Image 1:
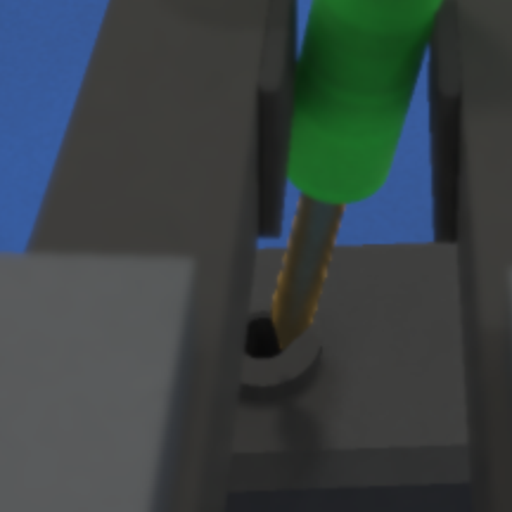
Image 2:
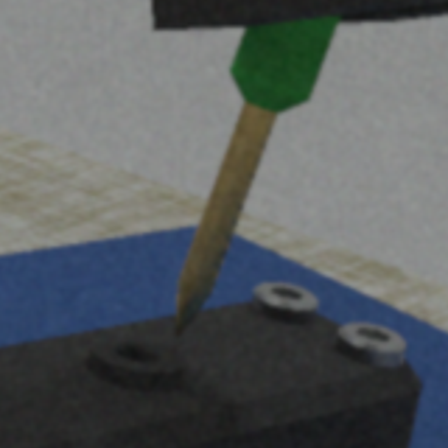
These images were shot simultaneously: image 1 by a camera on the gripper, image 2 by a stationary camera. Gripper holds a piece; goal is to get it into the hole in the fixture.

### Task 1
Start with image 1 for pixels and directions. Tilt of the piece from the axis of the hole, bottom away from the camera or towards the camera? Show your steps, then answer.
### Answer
If it were straight, the piece would be seen about 35° from end-on
It's seen about 31° from end-on
Its rear end leans 35 - 31 = 4° towards the camera, so its bottom points away from the camera
Answer: Away
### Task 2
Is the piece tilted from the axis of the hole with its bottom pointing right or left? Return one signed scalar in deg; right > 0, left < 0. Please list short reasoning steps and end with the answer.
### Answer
Bottom at (283, 346)
30 mm back along its center line: (347, 108)
If it were straight, that would be at (275, 78)
The difference has a component of 69.9 px right
At about 15.26 px/mm, that's 69.9 / 15.26 = 4.6 mm
Its rear end leans asin(4.6 / 30) = 9° that way, so its bottom points left
Answer: -9
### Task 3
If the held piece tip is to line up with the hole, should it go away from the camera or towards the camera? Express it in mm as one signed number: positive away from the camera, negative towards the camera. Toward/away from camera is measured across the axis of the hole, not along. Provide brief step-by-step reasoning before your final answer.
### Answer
Image 1: bottom at (283, 346), hole at (263, 335)
Image 2: bottom at (176, 336), hole at (137, 353)
Let g be the gap along the axis, d the offset away from image 1's camera, and s the offset to the right in image 1
s ≈ 1.5 mm
In image 1 it looks -0.9 mm out along the axis: 0.57 g + 0.82 d - 0.01 s = -0.9
In image 2 it looks 2.2 mm out along the axis: 0.94 g + 0.23 d + 0.27 s = 2.2
Solving: g = 2.6 mm, d = -2.9 mm
Answer: 2.9
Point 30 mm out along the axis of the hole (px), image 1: (252, 73)
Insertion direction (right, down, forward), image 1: [0.01, 0.76, 0.65]
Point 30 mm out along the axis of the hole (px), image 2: (195, 40)
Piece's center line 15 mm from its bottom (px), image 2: (232, 185)
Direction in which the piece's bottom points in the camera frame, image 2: [-0.32, 0.93, 0.18]
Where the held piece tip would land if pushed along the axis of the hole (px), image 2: (171, 362)
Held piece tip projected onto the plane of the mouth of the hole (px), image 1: (283, 367)
